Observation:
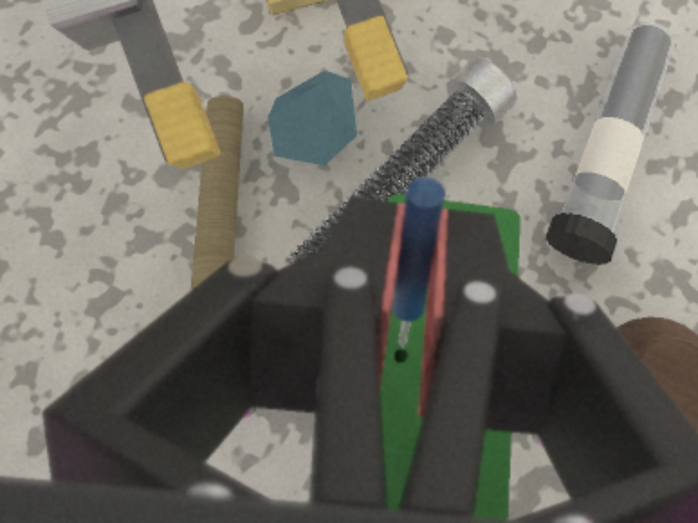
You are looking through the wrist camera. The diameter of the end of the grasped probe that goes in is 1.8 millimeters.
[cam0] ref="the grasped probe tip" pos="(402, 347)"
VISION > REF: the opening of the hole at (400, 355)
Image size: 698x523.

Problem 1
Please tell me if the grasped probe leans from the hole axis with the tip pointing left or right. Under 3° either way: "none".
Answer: none

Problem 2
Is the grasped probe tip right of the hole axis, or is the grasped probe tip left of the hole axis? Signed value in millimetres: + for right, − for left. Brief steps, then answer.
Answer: Tip at (402, 347), hole at (400, 355)
Gap along the axis ≈ 1.5 mm
Pushed straight in, it lands at (401, 349)
Its miss has a component of 0.3 px right
Scale that way ≈ 4.59 px/mm
Offset = 0.3 / 4.59 = 0.1 mm
Answer: +0.1

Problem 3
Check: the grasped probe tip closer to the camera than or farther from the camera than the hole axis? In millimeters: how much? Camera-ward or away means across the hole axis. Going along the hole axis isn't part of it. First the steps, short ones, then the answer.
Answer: Tip at (402, 347), hole at (400, 355)
Gap along the axis ≈ 1.5 mm
Pushed straight in, it lands at (401, 349)
Its miss has a component of 5.8 px farther from the camera
Scale that way ≈ 4.55 px/mm
Offset = 5.8 / 4.55 = 1.3 mm
Answer: 1.3 mm farther

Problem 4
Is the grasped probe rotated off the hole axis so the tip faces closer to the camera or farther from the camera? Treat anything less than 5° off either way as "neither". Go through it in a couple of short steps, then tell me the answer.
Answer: Tip at (402, 347)
50 mm back along its center line: (423, 205)
If it were straight, that would be at (419, 236)
The difference has a component of 31.9 px farther from the camera
At about 5.26 px/mm, that's 31.9 / 5.26 = 6.1 mm
Its back end leans asin(6.1 / 50) = 7° that way, so its tip points closer to the camera
Answer: Closer
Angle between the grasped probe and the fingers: 70°
